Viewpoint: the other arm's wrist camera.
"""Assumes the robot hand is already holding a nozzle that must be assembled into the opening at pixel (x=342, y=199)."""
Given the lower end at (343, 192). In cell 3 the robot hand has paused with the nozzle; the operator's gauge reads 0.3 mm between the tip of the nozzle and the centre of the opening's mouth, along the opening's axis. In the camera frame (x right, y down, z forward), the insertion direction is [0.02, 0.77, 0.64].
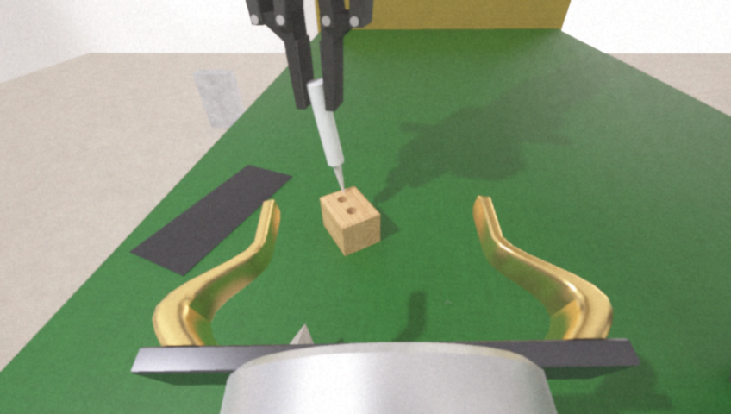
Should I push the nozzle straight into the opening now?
Not yet. Tilt the nozzle's tail end 8 degrees right and 3 degrees to the near side, pivoting on its lower end. Move the nozzle 0.0016 m left and 0.0079 m to the near side. Then guide it straight in.
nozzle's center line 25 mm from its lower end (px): (336, 164)
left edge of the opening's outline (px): (337, 199)
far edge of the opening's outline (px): (342, 196)
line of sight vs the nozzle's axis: 56 degrees
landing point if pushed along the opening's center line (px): (343, 192)
